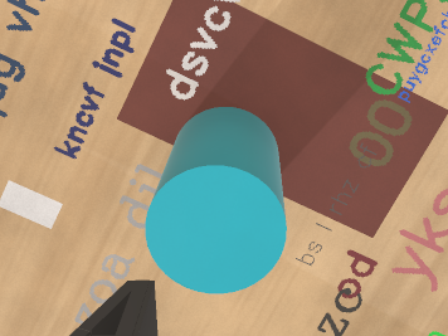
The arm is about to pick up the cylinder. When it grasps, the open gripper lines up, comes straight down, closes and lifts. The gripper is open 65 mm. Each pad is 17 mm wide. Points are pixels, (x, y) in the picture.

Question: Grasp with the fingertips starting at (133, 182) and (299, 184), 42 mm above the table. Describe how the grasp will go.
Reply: It's held firmly, and lifts cleanly.
